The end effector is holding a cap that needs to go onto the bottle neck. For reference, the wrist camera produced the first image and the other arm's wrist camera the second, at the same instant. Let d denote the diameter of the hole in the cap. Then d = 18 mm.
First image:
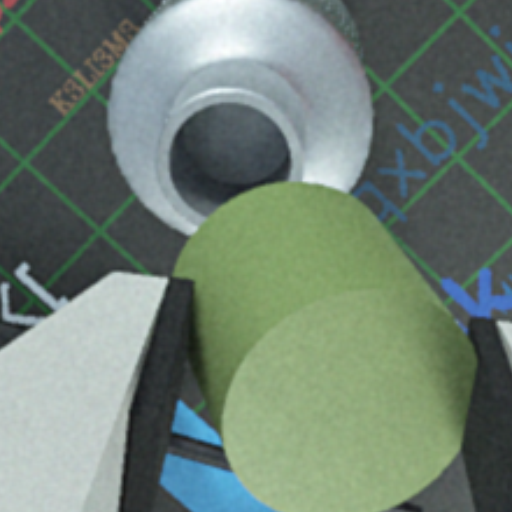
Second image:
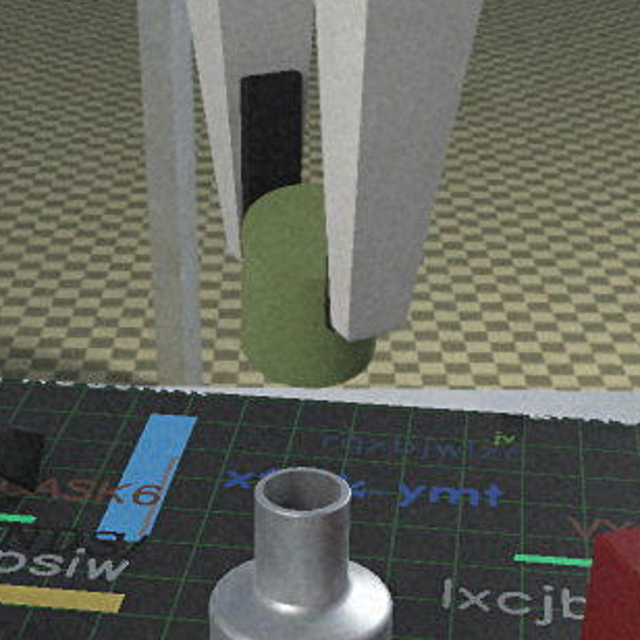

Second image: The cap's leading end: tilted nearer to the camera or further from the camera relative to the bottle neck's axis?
further

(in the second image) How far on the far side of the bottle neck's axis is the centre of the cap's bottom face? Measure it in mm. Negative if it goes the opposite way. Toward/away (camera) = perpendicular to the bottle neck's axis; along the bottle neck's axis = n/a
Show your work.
The second image: leading end at (308, 341), bottle neck at (302, 490)
The first image: leading end at (283, 287), bottle neck at (229, 163)
Let g be the gap along the axis, d the offset away from the second image's camera, and s the offset to the right in the second image
s ≈ 0.6 mm
In the second image it looks 23.7 mm out along the axis: 0.87 g + 0.5 d = 23.7
In the first image it looks 7.6 mm across the axis (right is positive): -0.92 d + 0.4 s = 7.6
Solving: g = 31.8 mm, d = -8.0 mm
=> -8.0

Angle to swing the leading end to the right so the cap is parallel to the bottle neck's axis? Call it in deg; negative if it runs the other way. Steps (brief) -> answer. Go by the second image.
Leading end at (308, 341)
20 mm back along its center line: (315, 240)
If it were straight, that would be at (309, 218)
The difference has a component of 5.6 px to the right
At about 6.64 px/mm, that's 5.6 / 6.64 = 0.8 mm
Its tail end leans asin(0.8 / 20) = 2° that way, so its leading end points to the left
=> +2
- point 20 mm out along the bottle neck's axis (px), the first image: (218, 208)
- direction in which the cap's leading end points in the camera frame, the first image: [-0.26, -0.41, 0.87]
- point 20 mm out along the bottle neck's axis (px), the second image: (303, 387)
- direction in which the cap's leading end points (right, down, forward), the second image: [-0.06, 0.58, 0.81]
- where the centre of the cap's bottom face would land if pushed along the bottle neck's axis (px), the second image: (305, 513)
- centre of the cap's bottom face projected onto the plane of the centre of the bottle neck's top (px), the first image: (288, 199)

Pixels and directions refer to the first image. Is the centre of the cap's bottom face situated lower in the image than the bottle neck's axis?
yes

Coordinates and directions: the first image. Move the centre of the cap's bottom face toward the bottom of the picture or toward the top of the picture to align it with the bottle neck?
up

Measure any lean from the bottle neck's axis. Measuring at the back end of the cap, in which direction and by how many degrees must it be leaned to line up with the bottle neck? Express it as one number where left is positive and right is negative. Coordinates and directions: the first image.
+16°

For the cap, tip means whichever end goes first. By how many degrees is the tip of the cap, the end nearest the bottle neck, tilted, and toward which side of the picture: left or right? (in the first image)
16° to the left
